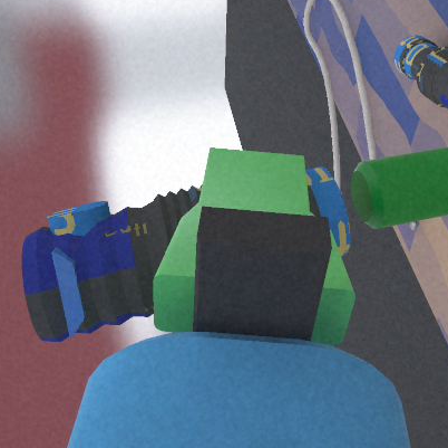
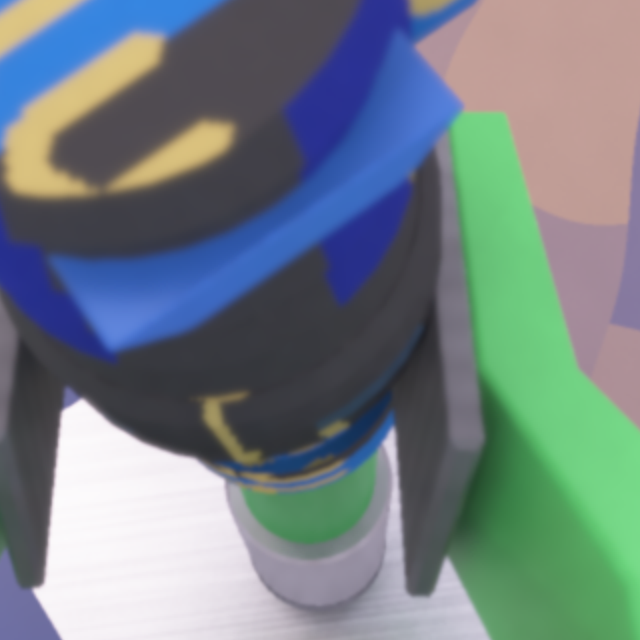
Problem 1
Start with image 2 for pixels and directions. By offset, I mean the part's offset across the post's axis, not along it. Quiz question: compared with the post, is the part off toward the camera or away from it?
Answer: Toward it

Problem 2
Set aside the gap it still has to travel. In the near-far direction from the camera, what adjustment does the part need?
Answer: Move it farther from the camera.

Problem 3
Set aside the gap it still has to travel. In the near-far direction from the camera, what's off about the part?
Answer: It's too near the camera.

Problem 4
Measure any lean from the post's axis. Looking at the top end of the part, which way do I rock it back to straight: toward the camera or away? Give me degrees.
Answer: Away from the camera, 1.6°

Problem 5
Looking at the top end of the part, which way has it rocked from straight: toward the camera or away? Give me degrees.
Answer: Toward the camera, 1.6°

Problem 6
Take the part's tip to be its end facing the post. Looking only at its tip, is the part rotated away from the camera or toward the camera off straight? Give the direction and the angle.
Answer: Away from the camera, 1.6°

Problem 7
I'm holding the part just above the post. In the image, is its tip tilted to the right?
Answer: Yes

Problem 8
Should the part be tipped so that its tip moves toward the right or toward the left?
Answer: Its tip should move toward the left.

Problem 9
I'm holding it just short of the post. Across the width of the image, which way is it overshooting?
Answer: To the left.
